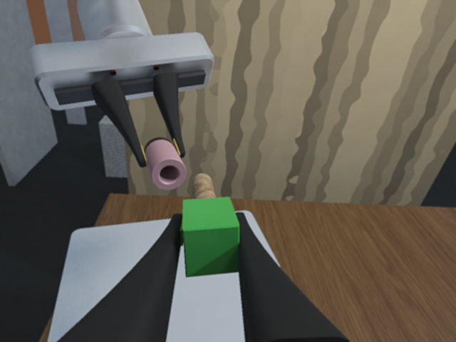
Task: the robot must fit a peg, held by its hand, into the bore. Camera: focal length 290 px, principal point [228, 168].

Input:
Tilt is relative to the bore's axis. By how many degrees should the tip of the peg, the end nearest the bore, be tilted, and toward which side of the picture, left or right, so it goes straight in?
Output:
9° to the left
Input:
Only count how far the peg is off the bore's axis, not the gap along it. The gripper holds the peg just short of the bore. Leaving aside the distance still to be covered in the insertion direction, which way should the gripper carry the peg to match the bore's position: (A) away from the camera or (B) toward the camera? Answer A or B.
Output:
A
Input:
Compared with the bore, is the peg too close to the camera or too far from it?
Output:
Too close
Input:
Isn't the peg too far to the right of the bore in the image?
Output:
Yes
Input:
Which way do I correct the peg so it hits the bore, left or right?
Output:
left
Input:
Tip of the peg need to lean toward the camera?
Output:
Yes
